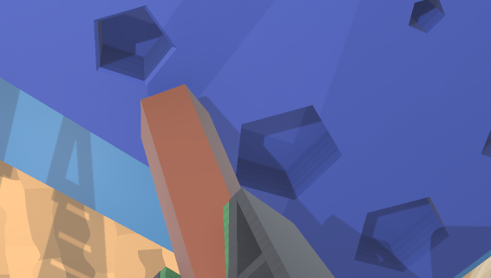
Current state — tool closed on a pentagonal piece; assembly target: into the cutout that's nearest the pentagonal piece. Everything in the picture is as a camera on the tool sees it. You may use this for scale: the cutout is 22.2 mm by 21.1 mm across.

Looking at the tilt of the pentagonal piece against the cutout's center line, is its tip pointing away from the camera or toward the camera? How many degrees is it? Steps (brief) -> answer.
Tip at (170, 114)
50 mm back along its center line: (214, 236)
If it were straight, that would be at (181, 221)
The difference has a component of 18.9 px away from the camera
At about 3.31 px/mm, that's 18.9 / 3.31 = 5.7 mm
Its rear end leans asin(5.7 / 50) = 7° that way, so its tip points toward the camera
Answer: Toward, 7 degrees

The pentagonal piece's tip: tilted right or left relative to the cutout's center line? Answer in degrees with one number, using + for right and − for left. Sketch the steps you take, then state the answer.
Tip at (170, 114)
50 mm back along its center line: (214, 236)
If it were straight, that would be at (181, 221)
The difference has a component of 33.0 px right
At about 4.3 px/mm, that's 33.0 / 4.3 = 7.7 mm
Its rear end leans asin(7.7 / 50) = 9° that way, so its tip points left
Answer: -9

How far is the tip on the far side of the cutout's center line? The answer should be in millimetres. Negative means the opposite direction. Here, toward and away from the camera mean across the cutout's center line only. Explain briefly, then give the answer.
Tip at (170, 114), cutout at (132, 47)
Gap along the axis ≈ 10.1 mm
Pushed straight in, it lands at (169, 97)
Its miss has a component of 51.8 px away from the camera
Scale that way ≈ 3.13 px/mm
Offset = 51.8 / 3.13 = 16.5 mm
Answer: +16.5

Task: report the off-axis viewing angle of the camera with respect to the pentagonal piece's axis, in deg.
37 degrees

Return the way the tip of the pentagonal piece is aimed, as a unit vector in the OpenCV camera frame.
[-0.26, -0.68, 0.68]

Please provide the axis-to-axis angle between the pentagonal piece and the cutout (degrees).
11 degrees
